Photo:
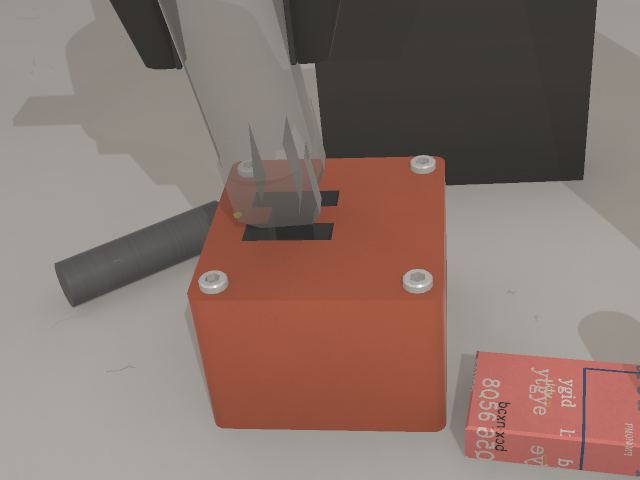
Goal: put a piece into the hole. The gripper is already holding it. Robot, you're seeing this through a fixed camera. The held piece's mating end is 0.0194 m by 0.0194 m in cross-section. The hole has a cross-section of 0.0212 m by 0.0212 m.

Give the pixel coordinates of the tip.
[288, 206]
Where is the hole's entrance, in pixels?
[292, 214]
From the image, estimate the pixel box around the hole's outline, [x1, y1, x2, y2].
[243, 190, 338, 240]
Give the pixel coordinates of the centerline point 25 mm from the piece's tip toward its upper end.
[264, 131]
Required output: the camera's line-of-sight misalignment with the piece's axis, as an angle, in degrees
44
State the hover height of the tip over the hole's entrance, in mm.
2.2
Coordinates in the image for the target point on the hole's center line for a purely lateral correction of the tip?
[291, 207]
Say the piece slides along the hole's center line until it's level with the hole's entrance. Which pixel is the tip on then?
[289, 214]
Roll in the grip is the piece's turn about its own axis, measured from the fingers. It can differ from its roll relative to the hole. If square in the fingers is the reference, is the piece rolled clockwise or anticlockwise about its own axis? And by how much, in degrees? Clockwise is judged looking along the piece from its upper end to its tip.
1 degree anticlockwise
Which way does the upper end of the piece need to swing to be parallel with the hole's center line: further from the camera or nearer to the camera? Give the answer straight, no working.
Further
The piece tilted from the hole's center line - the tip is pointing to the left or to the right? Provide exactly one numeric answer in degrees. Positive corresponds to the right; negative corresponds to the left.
+7
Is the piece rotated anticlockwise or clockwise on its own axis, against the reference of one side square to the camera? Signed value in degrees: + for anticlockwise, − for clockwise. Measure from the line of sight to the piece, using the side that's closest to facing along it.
-18
